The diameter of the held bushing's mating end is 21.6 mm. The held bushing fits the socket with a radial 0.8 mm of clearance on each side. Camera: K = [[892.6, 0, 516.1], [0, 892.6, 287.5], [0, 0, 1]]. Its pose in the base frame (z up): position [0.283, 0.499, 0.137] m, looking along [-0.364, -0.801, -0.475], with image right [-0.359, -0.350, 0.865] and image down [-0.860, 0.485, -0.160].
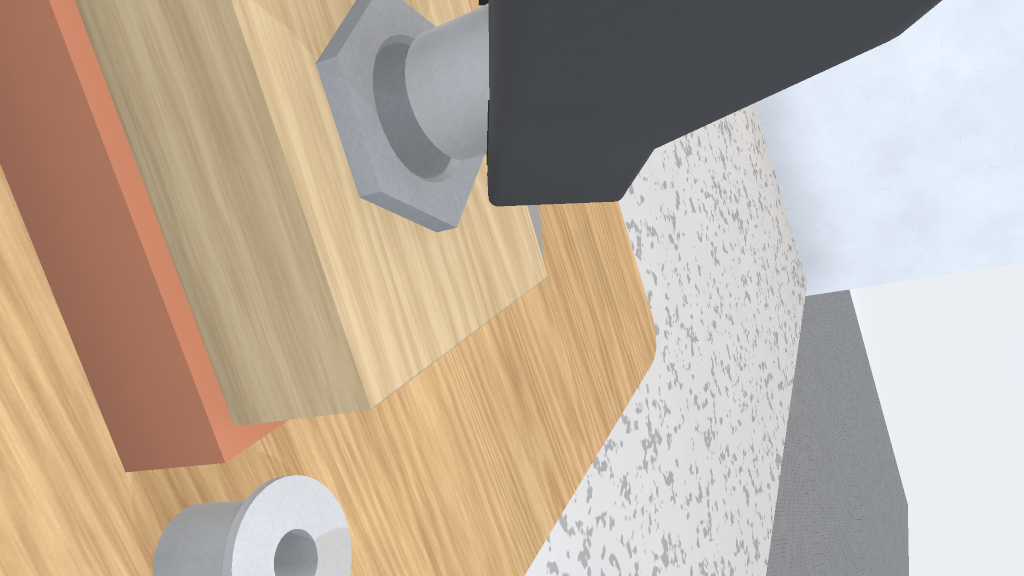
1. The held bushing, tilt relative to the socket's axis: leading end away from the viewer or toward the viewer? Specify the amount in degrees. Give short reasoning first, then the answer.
If it were straight, the held bushing would be seen about 61° from end-on
It's seen about 54° from end-on
Its rear end leans 61 - 54 = 7° toward the viewer, so its leading end points away from the viewer
So: 7° away
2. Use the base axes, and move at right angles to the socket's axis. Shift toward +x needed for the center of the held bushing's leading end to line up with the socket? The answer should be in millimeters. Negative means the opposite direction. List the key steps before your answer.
Move toward the bottom of the picture ≈ 0.5 mm, along [-0.98, 0.17, 0.00]
Move away from the viewer ≈ 0.2 mm, along [-0.17, -0.98, 0.00]
x: 0.5 × -0.98 + 0.2 × -0.17 = -0.5 mm
So: -0.5
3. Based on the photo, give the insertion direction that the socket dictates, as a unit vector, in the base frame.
[0.00, 0.00, -1.00]
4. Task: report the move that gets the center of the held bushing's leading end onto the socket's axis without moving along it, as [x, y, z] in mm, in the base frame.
[-0.6, -0.1, 0.0]
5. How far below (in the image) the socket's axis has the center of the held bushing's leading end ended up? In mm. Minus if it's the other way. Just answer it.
-0.5
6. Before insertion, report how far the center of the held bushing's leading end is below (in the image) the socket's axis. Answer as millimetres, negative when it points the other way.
-0.5
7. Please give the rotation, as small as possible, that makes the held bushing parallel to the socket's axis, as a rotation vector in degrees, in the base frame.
[6, -4, 0]
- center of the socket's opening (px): (420, 109)
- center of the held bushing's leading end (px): (450, 95)
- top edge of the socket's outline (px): (398, 40)
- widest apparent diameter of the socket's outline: 141 px
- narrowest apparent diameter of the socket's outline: 72 px
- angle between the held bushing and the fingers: 51°
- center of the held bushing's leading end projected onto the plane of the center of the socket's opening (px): (418, 106)
